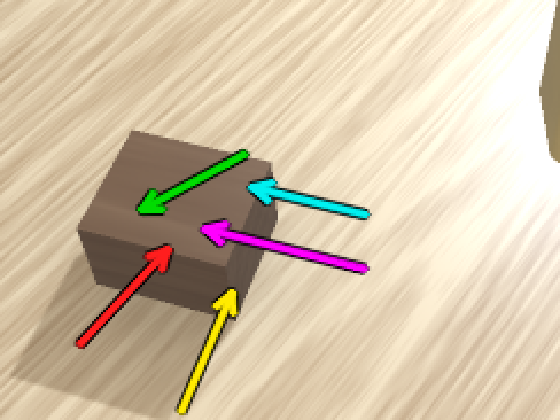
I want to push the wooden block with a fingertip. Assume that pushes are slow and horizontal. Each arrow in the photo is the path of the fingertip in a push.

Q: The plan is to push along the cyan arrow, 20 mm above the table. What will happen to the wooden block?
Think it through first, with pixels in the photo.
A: The push goes from (365, 214) to (252, 187).
In the photo, it goes mostly left.
The center of mass is at (182, 223). Projected to the push's height, it's at (181, 217).
The push's line passes above the center of mass.
Pushing left, above the center of mass, turns it counterclockwise.
Answer: It slides, and turns counterclockwise by about 15° (seen from above).
